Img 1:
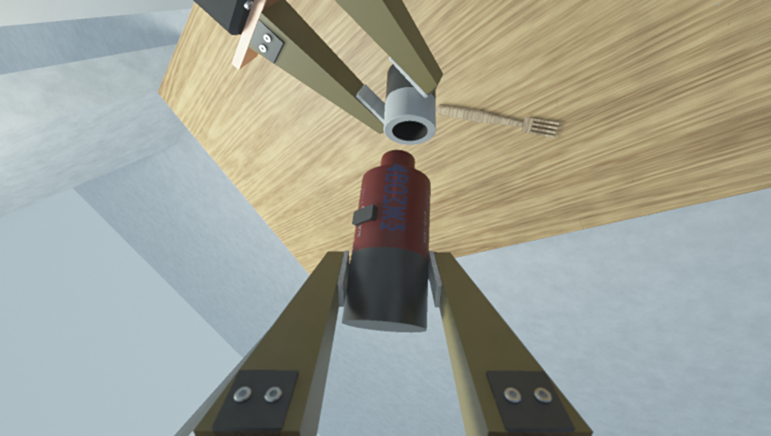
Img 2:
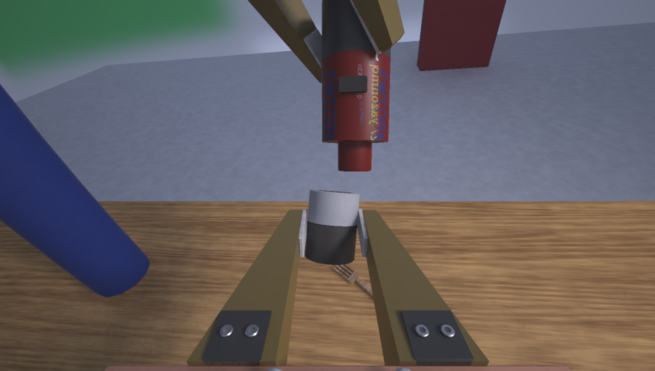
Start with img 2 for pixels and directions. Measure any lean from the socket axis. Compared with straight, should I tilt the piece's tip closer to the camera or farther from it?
Closer to the camera.

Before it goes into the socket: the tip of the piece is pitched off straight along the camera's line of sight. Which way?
Away from the lens

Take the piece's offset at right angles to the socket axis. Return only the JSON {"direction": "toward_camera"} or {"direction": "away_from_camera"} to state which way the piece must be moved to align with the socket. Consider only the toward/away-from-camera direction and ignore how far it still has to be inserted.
{"direction": "toward_camera"}

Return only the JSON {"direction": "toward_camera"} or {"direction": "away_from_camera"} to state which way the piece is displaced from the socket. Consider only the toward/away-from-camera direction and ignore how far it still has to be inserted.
{"direction": "away_from_camera"}

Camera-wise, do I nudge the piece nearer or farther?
nearer

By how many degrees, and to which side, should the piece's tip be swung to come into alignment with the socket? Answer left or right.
4 degrees, left

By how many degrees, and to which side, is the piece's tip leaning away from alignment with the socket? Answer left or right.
4 degrees, right

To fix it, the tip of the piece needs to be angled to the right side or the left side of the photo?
It needs to be angled to the left side.

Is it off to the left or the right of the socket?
right
